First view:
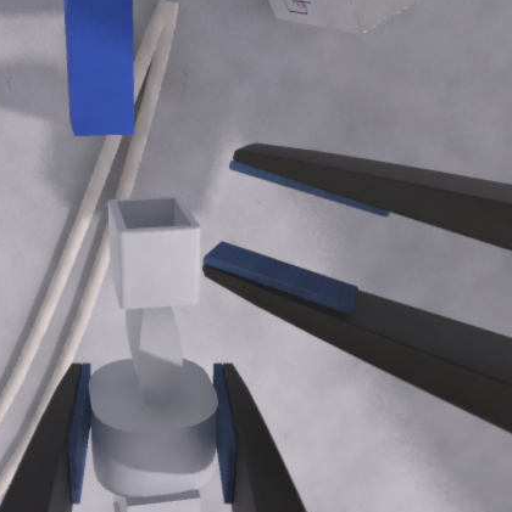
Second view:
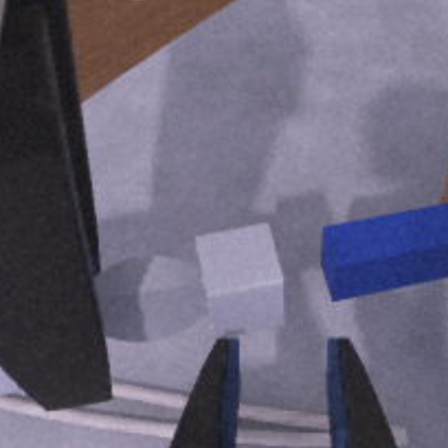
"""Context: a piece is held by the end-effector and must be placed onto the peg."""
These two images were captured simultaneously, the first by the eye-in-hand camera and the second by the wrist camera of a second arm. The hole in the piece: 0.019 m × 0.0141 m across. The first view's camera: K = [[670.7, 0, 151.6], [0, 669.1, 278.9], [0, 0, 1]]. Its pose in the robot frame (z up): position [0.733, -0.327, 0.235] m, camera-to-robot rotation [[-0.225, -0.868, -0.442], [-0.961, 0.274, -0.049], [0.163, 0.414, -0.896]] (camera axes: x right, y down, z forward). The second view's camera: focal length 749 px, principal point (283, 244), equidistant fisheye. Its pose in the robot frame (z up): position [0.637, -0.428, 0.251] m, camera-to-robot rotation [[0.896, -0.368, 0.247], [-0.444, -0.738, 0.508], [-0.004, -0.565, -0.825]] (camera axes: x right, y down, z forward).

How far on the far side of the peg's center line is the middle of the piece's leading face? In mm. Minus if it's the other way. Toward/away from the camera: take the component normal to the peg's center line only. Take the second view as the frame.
-19

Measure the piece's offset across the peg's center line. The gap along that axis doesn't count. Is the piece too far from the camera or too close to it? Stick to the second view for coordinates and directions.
Too close to the camera, by 19 mm.

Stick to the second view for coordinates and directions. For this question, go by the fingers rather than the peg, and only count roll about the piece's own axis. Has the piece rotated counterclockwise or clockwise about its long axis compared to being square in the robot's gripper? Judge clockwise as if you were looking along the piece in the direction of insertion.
clockwise

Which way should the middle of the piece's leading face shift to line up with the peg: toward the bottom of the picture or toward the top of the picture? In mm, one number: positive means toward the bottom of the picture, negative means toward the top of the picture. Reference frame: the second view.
0
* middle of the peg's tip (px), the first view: (100, 126)
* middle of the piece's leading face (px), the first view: (152, 212)
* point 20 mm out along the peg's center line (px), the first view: (103, 207)
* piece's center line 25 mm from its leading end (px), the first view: (152, 310)
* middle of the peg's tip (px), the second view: (327, 265)
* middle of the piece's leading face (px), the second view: (276, 275)
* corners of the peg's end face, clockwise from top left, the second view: (322, 226), (335, 267), (332, 302), (320, 263)
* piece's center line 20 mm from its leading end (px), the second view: (197, 290)
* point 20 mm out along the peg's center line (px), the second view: (256, 279)
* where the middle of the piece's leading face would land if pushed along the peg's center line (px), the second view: (340, 262)
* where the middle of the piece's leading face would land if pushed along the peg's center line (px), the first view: (152, 140)
